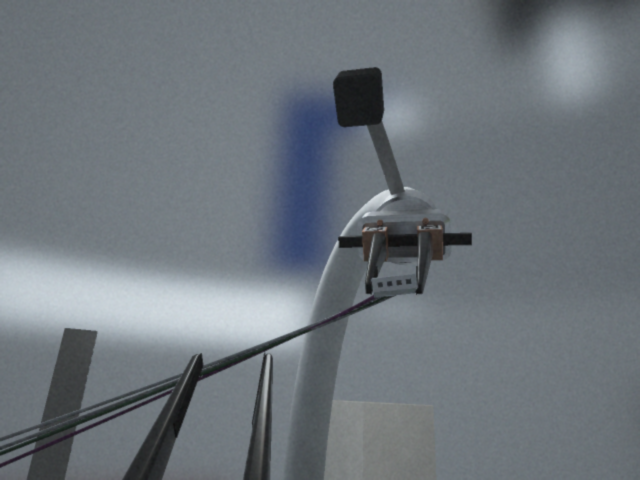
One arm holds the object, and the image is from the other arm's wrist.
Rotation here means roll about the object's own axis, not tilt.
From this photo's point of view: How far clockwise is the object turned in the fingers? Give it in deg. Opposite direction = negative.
-7

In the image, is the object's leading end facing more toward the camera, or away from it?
Toward
